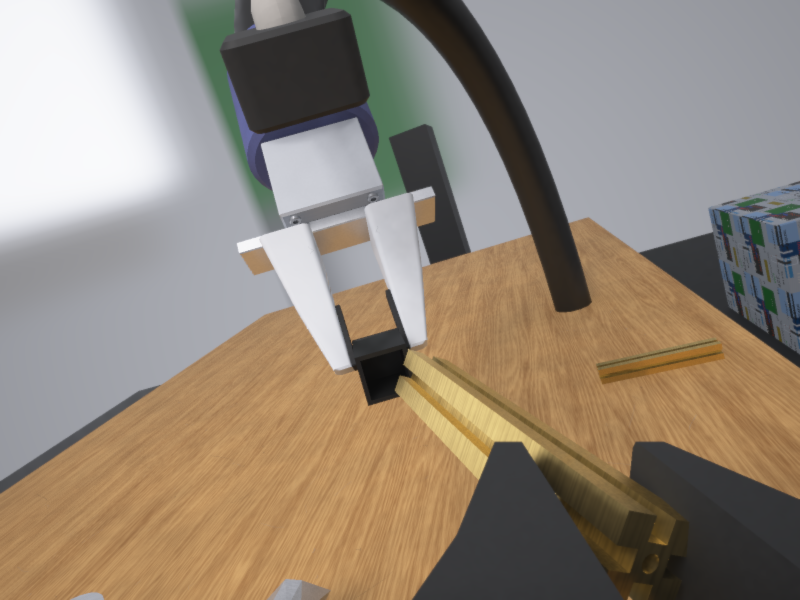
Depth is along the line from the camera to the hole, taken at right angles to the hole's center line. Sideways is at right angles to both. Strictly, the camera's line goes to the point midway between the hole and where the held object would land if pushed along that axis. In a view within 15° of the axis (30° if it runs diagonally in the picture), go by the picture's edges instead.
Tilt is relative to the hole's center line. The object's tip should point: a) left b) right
b
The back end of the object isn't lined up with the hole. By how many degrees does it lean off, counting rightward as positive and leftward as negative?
+10°
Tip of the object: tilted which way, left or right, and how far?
10° to the left
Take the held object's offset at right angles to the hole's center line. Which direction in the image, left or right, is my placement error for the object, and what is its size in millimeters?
Right, 11.3 mm
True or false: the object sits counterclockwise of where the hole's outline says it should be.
False.
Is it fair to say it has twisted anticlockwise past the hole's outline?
No
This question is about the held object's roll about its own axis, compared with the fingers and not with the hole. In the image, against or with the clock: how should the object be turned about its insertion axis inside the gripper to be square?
against the clock
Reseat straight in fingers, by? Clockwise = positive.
-20°
